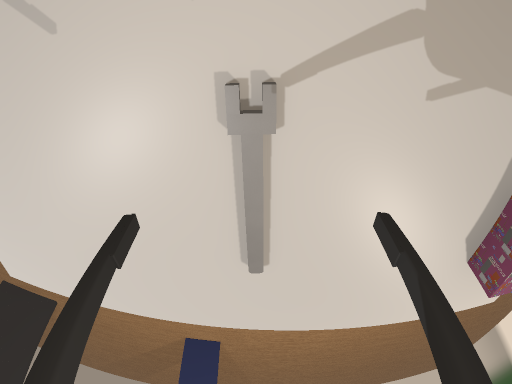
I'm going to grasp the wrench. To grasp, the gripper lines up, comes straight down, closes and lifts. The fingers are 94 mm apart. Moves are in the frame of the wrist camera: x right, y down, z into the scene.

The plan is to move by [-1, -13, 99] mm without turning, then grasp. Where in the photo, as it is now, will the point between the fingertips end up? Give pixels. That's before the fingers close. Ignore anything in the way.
[254, 189]

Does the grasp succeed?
Yes

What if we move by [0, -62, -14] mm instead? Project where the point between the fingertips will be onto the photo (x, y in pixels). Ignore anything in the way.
[256, 46]

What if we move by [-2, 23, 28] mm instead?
[251, 262]
